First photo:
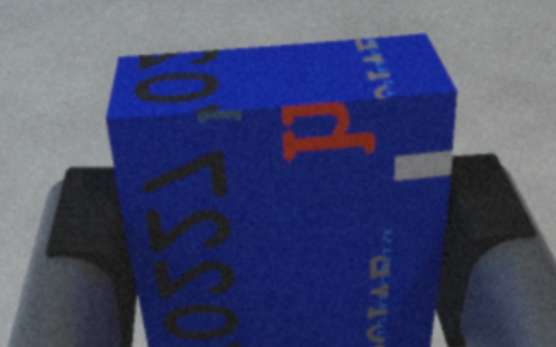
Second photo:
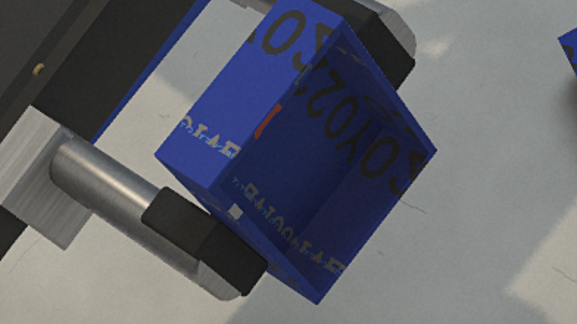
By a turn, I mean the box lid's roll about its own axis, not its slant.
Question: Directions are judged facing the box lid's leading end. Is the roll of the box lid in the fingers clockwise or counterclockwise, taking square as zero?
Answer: clockwise
